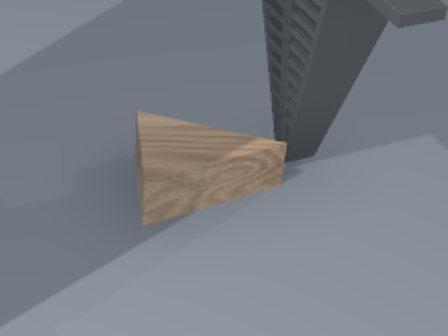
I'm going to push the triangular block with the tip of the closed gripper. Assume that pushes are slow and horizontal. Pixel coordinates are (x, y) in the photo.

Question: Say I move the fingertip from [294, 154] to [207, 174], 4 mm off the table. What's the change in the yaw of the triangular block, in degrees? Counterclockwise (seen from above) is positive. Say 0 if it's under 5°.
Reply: -36
